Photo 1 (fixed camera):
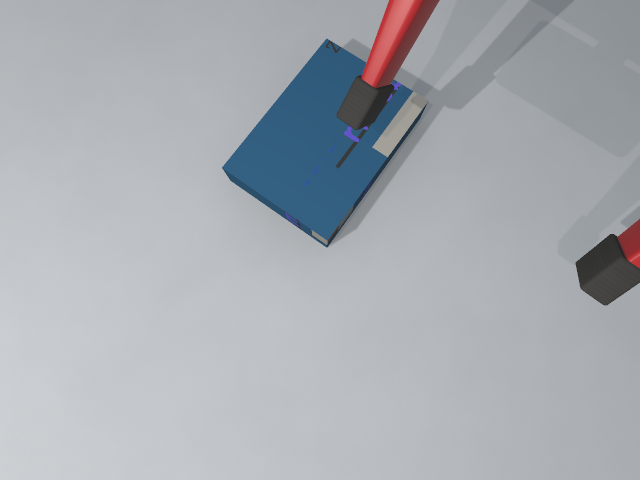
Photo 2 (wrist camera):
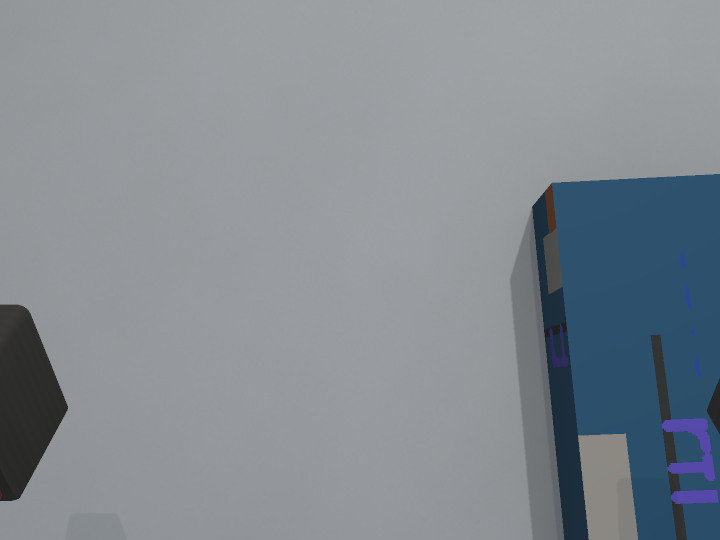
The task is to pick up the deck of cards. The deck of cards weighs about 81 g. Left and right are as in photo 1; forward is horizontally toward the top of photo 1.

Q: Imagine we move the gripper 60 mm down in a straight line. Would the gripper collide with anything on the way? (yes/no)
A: yes
